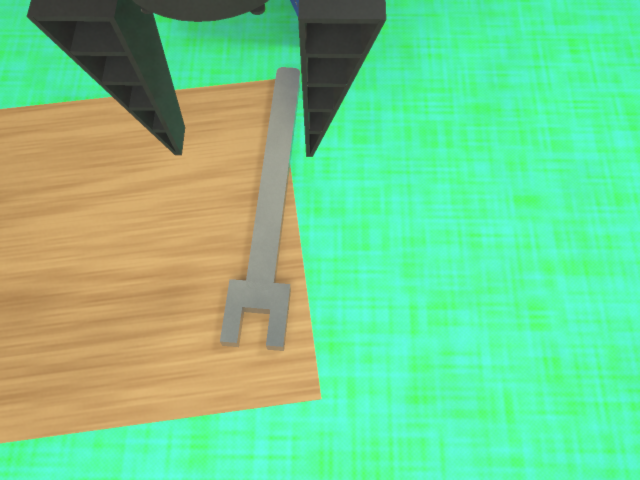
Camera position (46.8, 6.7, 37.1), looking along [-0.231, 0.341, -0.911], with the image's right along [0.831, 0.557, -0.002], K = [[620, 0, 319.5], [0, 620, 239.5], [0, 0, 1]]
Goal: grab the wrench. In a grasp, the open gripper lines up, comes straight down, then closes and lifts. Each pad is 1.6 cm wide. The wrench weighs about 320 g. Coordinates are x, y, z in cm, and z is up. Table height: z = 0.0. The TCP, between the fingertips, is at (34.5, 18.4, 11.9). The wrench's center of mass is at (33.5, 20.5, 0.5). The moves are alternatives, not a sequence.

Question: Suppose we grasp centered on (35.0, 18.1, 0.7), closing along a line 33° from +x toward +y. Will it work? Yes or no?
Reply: Yes

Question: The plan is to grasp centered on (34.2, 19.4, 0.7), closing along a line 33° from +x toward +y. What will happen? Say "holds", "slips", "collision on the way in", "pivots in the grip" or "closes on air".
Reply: holds

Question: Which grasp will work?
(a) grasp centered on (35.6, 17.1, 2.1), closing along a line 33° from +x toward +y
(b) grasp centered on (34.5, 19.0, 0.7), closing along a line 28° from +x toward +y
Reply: (b)

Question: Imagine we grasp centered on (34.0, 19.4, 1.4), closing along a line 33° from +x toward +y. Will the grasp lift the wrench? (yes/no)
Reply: no

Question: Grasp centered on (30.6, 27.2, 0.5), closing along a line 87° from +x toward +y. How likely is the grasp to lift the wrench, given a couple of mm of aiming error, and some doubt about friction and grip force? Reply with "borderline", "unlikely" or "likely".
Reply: unlikely

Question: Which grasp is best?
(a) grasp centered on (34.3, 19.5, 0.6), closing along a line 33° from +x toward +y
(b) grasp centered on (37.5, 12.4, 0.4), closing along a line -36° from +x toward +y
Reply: (a)
